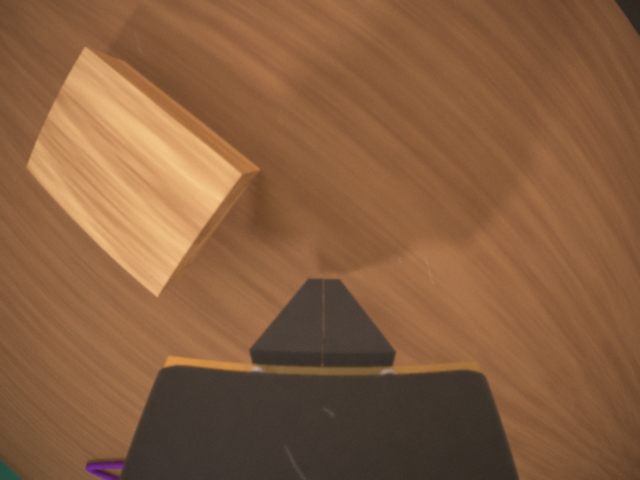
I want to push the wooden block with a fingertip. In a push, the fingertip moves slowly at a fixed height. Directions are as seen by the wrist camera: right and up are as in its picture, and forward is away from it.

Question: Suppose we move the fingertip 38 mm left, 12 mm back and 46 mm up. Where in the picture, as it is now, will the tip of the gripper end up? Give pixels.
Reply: [221, 173]

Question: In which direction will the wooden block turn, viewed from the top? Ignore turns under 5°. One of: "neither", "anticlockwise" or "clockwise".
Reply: anticlockwise

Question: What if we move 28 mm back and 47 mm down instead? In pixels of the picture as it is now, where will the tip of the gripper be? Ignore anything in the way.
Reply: [324, 437]
